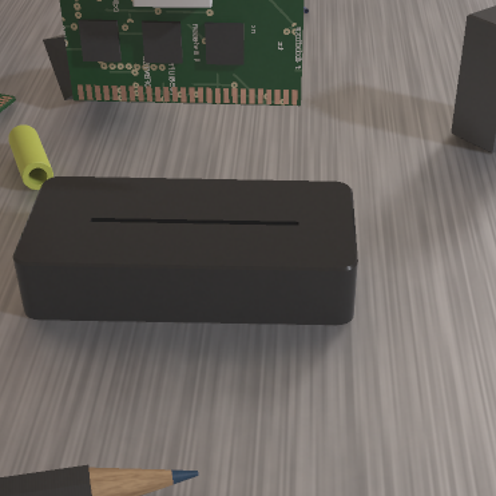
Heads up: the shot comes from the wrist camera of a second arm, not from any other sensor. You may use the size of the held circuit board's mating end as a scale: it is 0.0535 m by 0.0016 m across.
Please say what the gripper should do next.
It's lined up and straight, so push it straight in.

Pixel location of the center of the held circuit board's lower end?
(187, 102)

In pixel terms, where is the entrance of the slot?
(194, 221)

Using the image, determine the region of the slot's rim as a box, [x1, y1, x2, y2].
[91, 217, 297, 225]

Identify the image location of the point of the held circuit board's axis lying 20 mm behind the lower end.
(182, 16)

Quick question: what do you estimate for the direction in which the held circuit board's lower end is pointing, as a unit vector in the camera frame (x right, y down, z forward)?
[-0.02, 0.75, 0.67]

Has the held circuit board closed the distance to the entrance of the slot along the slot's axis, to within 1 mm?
No

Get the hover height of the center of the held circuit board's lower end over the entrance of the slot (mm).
32.4 mm

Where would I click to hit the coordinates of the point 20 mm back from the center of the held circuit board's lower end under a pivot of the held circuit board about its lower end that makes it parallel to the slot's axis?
(182, 16)

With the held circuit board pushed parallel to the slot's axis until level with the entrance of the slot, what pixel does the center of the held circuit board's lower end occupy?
(194, 221)
